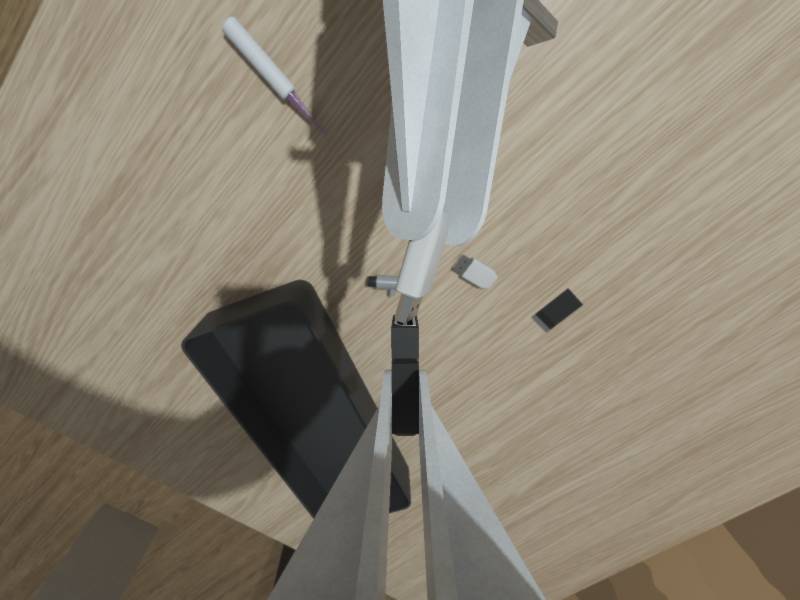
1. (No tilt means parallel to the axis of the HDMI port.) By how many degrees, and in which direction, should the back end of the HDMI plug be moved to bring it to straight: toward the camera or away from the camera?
4°, away from the camera
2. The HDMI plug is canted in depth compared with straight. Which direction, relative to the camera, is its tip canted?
Away from the camera
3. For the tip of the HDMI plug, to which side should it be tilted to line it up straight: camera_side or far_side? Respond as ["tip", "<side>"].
["tip", "camera_side"]
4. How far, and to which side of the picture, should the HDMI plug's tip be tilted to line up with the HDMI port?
17° to the right
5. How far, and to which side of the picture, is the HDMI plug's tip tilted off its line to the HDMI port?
17° to the left
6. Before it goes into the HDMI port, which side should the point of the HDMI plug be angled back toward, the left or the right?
It should be angled back toward the right.
